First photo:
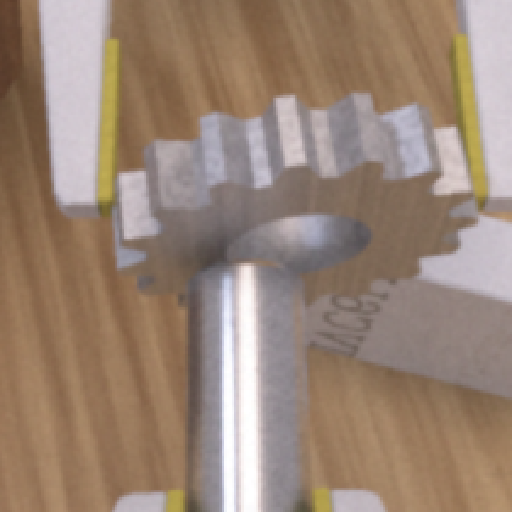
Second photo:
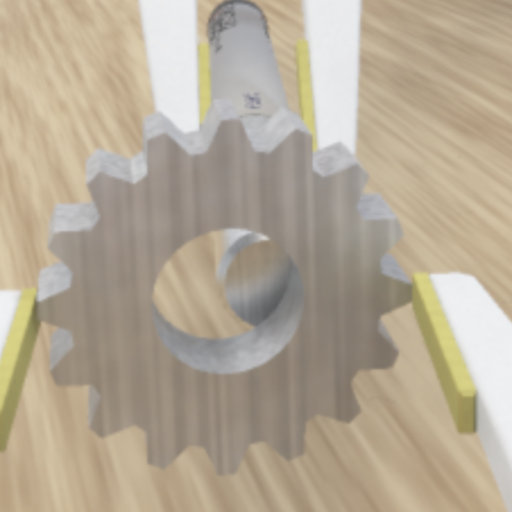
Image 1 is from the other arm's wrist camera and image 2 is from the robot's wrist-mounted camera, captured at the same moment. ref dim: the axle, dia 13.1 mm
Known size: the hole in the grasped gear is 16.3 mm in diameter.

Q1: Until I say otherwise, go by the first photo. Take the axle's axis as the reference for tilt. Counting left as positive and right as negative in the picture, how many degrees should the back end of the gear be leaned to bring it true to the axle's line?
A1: -6.5°
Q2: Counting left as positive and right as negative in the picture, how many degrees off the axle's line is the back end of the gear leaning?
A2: 6.5°
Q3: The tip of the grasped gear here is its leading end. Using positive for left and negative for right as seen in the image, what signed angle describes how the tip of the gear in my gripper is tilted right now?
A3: -6.5°
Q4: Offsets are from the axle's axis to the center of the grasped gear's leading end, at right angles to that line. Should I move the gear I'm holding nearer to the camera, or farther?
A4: I should move it farther.
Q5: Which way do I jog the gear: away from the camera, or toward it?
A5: away
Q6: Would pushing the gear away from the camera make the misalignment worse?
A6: No
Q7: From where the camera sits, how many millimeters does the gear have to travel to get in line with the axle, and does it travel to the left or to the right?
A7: 6 mm, to the left
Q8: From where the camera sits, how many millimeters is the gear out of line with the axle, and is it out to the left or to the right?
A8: 6 mm, to the right
